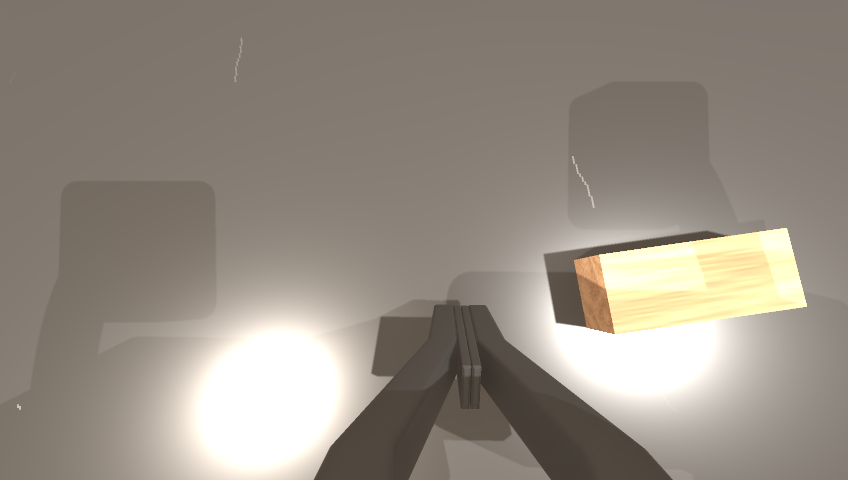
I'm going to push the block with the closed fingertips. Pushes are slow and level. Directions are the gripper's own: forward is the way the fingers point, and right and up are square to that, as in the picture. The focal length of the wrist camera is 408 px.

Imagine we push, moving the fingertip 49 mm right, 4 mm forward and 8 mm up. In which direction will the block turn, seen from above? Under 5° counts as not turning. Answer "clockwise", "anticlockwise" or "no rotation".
no rotation

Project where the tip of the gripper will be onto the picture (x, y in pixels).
(622, 292)

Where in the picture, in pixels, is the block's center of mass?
(680, 281)

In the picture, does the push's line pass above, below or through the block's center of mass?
Through it
